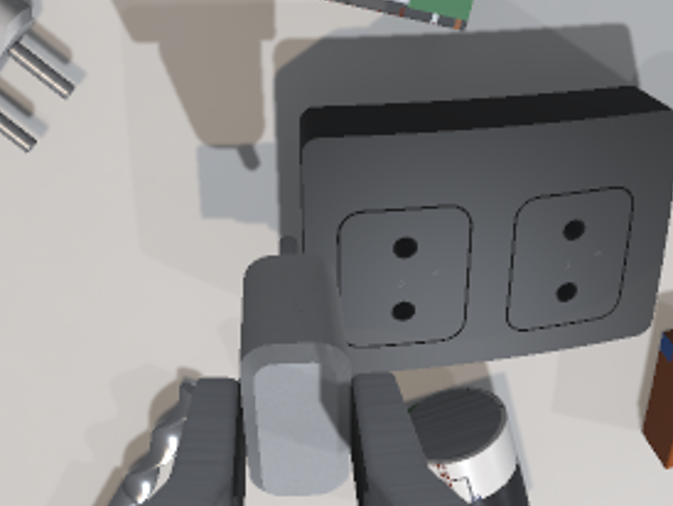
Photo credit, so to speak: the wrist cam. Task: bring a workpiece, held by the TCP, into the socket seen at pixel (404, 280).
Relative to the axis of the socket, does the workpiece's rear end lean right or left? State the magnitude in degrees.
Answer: 0°
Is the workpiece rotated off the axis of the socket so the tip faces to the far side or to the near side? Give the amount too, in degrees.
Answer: Near side, 3°
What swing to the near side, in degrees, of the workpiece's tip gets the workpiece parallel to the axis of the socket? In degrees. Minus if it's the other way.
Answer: -3
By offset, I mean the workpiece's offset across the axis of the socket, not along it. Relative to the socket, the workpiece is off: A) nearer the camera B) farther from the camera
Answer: A
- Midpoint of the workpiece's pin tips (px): [289, 277]
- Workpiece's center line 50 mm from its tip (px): [297, 430]
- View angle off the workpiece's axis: 34°
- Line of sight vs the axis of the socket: 33°
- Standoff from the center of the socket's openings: 9.7 mm
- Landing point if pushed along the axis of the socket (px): [288, 256]
